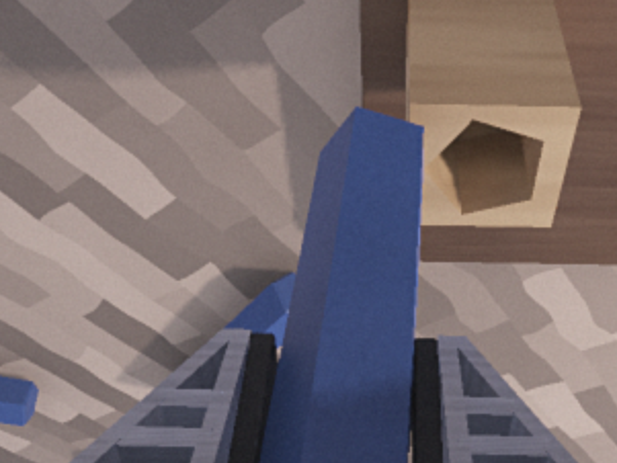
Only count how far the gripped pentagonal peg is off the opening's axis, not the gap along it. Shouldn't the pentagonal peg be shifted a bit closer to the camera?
No
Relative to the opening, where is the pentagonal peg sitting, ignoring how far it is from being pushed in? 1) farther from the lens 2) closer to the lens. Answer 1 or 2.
2
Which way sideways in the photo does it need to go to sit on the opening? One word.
right
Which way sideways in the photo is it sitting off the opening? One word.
left
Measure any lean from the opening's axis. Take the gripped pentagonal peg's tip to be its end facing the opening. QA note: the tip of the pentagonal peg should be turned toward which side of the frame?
Left
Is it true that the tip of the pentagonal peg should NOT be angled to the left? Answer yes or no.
no
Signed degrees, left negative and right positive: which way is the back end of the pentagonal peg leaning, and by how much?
-3°
